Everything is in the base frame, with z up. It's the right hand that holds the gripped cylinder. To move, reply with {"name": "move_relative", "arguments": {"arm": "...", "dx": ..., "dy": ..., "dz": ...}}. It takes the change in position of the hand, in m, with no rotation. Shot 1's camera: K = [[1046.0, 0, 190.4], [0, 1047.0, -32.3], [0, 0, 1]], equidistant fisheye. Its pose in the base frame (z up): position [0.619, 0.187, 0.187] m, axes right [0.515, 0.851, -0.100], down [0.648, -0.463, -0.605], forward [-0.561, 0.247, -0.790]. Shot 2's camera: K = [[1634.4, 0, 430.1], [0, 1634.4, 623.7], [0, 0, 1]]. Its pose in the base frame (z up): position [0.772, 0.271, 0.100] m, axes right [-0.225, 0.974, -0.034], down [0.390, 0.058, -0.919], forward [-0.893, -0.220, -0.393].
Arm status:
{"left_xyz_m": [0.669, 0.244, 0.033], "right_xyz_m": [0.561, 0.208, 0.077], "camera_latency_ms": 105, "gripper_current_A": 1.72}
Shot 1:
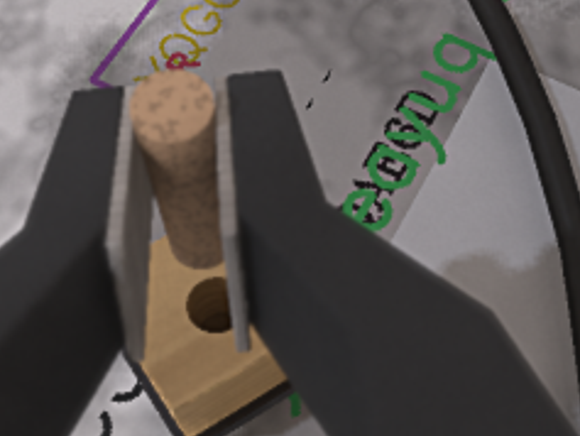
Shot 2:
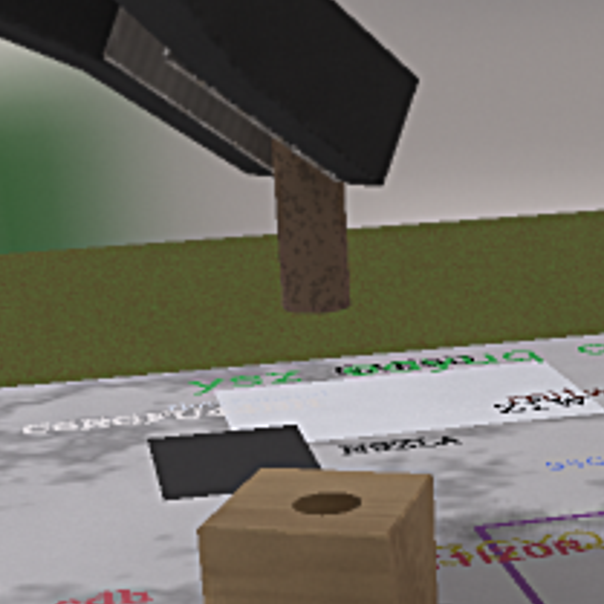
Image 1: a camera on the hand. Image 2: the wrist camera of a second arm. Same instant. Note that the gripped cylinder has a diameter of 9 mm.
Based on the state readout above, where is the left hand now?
[0.669, 0.244, 0.033]

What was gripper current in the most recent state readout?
1.72 A

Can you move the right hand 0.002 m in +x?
{"name": "move_relative", "arguments": {"arm": "right", "dx": 0.002, "dy": 0.000, "dz": 0.000}}
